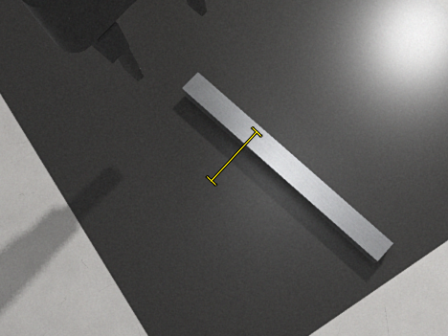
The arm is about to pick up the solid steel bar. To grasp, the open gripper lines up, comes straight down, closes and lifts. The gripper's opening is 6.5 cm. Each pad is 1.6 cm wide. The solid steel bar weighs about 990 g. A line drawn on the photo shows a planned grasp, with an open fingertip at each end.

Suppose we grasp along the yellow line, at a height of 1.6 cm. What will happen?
A finger hits the solid steel bar on the way in.
